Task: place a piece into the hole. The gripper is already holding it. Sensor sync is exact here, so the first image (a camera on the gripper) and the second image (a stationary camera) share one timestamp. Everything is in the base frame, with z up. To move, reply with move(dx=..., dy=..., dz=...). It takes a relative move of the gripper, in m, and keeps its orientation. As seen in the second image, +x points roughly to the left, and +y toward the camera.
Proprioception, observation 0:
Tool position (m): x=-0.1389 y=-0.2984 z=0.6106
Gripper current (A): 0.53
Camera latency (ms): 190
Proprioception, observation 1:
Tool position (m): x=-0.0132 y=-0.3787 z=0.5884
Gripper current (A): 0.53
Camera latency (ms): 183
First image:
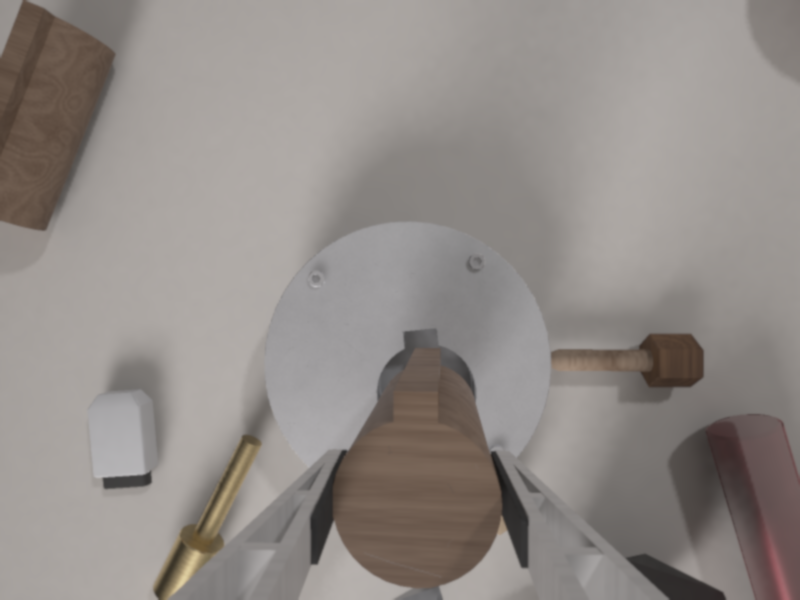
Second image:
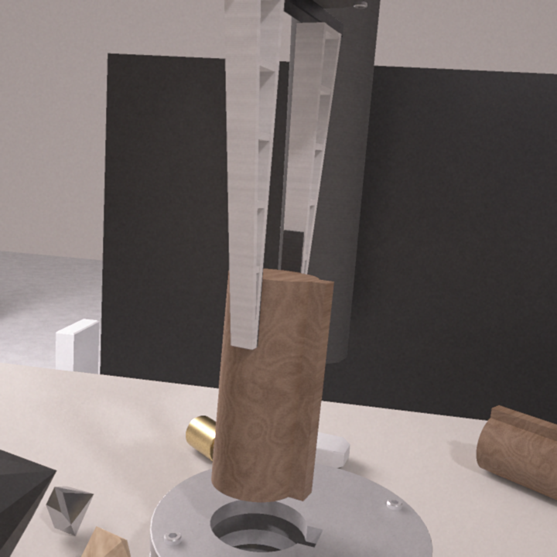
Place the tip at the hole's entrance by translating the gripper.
move(dx=-0.0030, dy=0.0009, dz=-0.0179)
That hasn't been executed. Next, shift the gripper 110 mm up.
move(dx=0.0000, dy=0.0000, dz=0.1100)
